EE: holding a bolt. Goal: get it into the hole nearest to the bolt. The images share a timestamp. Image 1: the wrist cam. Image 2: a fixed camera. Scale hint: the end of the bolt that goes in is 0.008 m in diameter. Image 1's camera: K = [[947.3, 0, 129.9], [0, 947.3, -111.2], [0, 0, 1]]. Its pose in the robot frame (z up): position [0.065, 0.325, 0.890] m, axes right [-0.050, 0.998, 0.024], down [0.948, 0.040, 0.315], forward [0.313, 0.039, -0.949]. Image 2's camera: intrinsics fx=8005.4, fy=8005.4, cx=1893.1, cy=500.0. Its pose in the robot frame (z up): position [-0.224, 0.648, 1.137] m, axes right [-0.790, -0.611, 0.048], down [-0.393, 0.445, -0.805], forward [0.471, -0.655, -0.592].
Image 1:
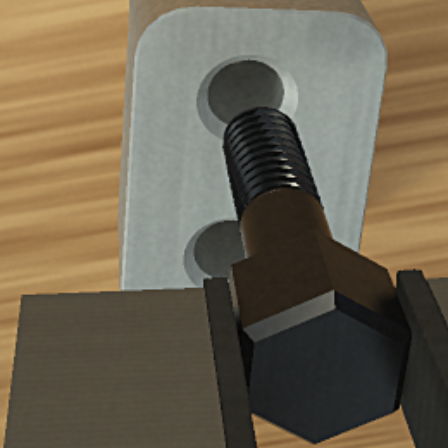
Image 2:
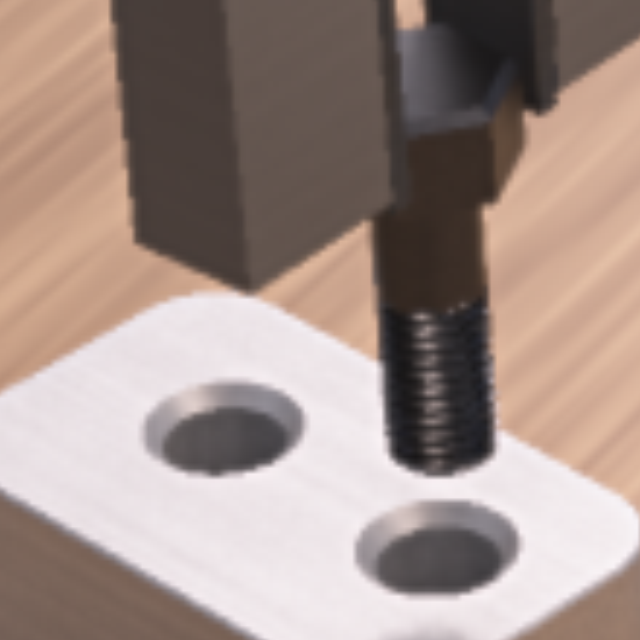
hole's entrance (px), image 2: [437, 548]
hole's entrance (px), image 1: [247, 100]
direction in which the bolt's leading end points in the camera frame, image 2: [-0.05, 0.80, 0.59]
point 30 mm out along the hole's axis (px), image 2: [411, 195]
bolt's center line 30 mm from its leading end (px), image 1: [321, 366]
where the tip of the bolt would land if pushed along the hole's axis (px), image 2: [450, 553]
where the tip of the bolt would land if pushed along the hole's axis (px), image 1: [246, 91]
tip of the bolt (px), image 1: [259, 137]
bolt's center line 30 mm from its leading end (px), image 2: [416, 86]
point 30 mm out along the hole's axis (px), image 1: [297, 289]
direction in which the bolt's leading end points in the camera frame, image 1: [-0.02, -0.31, 0.95]
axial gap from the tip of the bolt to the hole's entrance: 9.3 mm
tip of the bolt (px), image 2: [443, 446]
